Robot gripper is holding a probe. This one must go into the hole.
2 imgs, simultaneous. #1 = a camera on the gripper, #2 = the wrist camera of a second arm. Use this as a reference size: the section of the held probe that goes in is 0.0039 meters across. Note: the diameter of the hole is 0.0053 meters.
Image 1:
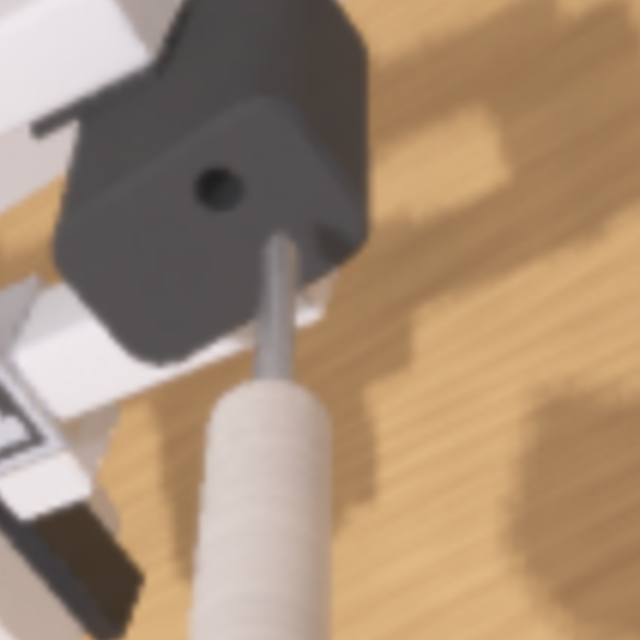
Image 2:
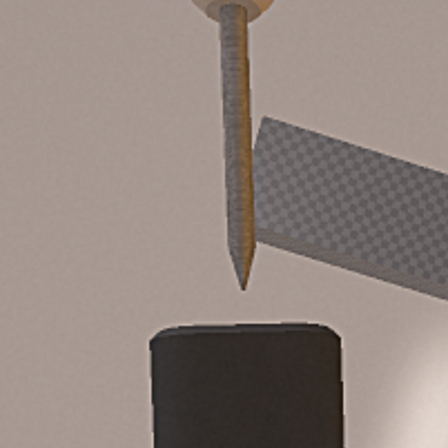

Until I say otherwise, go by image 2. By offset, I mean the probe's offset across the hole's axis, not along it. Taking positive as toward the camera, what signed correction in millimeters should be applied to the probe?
+6.1 mm

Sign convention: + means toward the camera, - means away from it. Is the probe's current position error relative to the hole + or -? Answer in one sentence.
The error is -.

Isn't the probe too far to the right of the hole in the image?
Yes

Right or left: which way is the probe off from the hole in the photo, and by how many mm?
Right, 3.8 mm
